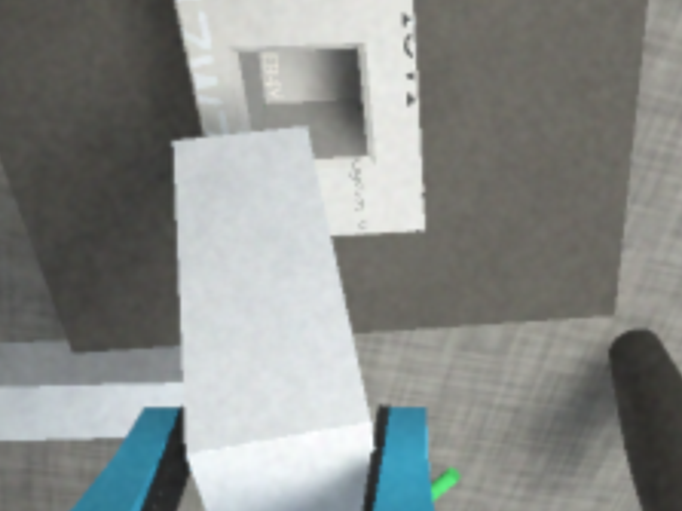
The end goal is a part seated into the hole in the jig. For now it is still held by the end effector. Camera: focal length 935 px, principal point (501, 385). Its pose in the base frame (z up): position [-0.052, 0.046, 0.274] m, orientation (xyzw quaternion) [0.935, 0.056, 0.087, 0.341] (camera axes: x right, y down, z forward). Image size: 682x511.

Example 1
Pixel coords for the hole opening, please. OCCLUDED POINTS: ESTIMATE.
(305, 110)
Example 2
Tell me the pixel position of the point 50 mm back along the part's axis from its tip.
(277, 382)
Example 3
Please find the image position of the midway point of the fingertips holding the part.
(289, 419)
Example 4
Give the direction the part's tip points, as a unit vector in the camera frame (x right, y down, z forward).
[-0.25, -0.71, 0.65]
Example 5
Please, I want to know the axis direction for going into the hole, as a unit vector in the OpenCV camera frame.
[-0.12, -0.65, 0.75]
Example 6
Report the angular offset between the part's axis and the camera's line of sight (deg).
34°
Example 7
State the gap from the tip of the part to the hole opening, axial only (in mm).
33 mm
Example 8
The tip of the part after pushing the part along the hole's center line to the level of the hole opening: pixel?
(263, 111)
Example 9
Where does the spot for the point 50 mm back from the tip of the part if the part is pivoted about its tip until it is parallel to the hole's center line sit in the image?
(224, 358)
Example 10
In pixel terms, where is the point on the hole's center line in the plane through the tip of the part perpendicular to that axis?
(299, 185)
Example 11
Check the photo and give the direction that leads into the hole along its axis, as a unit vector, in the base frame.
[0.00, 0.00, -1.00]
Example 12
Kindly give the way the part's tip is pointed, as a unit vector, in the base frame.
[-0.15, 0.09, -0.98]
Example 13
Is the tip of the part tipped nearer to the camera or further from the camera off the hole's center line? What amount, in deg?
nearer, 5°
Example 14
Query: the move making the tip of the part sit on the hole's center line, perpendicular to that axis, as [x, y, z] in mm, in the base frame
[8.5, 1.2, 0.0]
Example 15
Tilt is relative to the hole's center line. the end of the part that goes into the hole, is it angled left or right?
left
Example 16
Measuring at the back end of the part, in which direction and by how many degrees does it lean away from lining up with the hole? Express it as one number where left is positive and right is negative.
-9°
